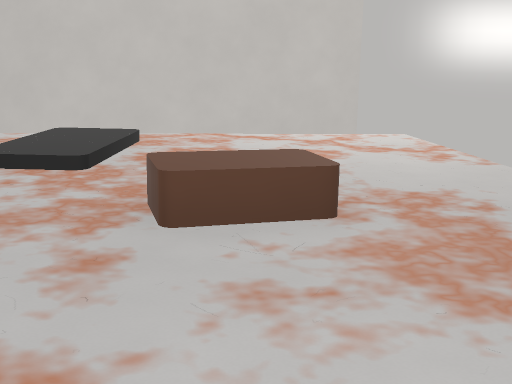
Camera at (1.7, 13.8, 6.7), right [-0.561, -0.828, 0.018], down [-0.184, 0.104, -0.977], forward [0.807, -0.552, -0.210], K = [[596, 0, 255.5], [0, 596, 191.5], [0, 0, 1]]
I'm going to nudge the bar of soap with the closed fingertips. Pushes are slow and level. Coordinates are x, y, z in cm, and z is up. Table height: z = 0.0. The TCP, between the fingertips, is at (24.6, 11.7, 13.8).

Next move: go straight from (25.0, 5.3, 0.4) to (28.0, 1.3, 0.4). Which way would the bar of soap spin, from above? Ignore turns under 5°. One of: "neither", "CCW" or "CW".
CW
